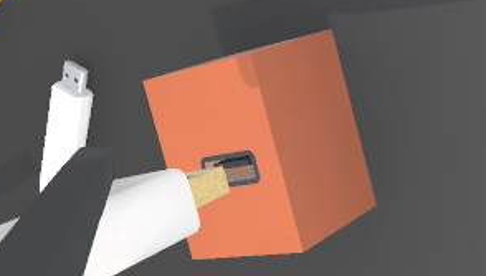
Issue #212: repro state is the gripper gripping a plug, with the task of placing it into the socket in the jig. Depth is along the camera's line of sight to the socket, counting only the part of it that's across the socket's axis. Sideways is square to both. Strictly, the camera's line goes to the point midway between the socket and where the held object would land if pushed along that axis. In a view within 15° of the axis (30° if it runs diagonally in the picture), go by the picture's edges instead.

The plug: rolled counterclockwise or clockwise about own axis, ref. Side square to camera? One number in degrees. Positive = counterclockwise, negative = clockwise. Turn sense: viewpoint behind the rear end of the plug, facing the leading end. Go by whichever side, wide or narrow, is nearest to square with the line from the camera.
-11
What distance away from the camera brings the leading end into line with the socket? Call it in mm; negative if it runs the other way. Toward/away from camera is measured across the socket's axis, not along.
20.4
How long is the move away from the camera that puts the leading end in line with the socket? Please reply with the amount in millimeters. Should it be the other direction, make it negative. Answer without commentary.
20.4
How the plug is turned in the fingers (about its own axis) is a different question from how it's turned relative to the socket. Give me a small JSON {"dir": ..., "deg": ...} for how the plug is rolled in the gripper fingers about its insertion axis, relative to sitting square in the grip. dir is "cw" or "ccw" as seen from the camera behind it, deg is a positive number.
{"dir": "ccw", "deg": 23}
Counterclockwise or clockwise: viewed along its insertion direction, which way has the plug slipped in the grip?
It has slipped counterclockwise in the grip.
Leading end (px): (200, 183)
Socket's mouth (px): (229, 170)
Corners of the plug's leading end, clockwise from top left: (170, 175), (223, 165), (231, 191), (177, 200)
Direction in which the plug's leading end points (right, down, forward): [0.61, -0.25, 0.75]
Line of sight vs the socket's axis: 41°
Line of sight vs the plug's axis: 43°
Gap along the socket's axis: 32.1 mm
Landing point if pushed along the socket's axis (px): (302, 136)
